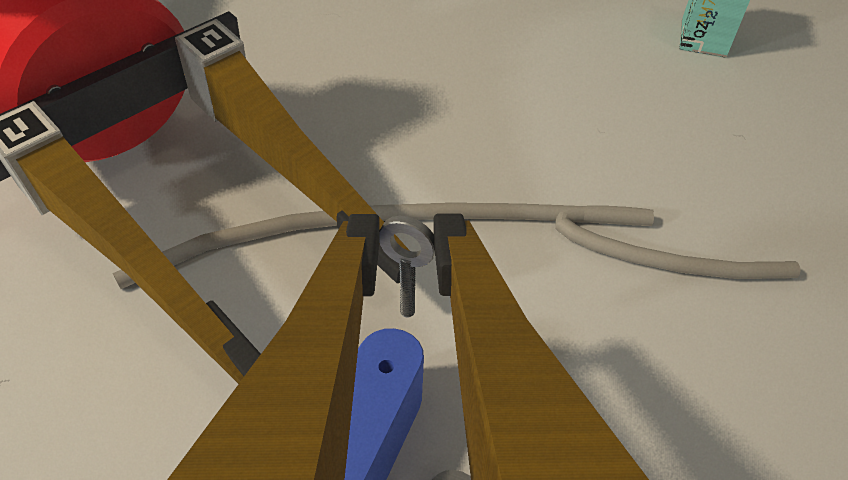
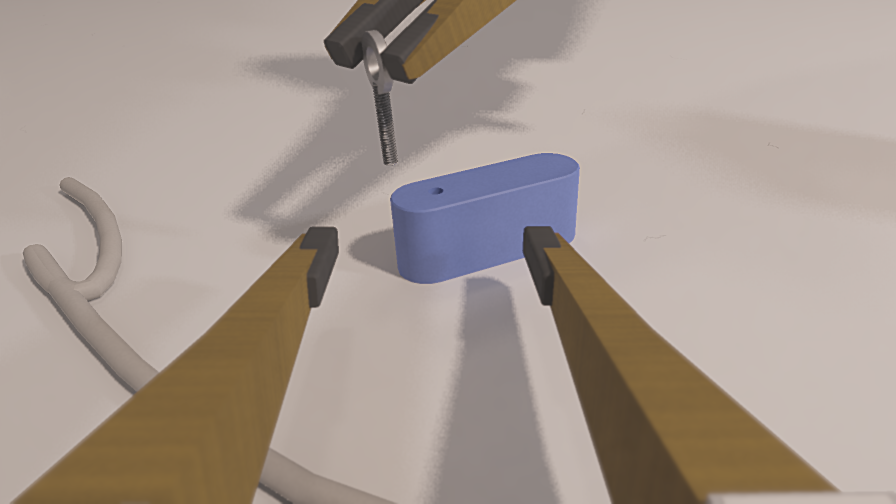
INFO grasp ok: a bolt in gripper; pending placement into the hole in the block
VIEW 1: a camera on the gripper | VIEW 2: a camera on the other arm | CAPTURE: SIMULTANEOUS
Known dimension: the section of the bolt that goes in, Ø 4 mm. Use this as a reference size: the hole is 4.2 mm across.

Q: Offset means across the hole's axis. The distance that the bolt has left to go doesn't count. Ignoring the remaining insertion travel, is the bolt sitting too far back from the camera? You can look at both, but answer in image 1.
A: Yes.
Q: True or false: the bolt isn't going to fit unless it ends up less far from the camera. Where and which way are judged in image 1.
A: True
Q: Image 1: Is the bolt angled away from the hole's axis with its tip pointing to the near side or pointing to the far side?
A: near side
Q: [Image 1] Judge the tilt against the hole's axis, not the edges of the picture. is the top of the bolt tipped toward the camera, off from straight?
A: no
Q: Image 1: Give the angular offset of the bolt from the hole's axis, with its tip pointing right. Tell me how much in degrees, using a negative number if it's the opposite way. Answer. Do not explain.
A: 1
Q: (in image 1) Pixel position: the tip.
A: (407, 312)
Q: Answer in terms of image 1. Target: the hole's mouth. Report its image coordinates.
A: (386, 366)
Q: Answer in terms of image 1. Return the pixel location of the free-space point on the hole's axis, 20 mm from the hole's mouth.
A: (385, 321)
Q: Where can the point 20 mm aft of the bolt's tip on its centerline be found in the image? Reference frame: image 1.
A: (407, 259)
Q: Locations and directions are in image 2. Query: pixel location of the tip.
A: (390, 162)
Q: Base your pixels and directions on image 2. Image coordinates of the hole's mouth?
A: (435, 191)
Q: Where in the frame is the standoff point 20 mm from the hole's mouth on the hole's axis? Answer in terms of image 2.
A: (431, 120)
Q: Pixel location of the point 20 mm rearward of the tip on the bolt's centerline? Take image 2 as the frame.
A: (380, 87)
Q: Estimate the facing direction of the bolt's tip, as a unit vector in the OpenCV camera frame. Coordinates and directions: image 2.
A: [0.07, 0.82, 0.56]
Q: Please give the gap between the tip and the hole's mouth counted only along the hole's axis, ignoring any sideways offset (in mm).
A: 11
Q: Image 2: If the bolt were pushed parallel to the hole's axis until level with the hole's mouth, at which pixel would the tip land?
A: (394, 198)
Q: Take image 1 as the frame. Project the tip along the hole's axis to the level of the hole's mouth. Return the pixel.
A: (407, 335)
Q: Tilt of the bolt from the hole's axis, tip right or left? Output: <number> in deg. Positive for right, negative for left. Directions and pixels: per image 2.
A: 1
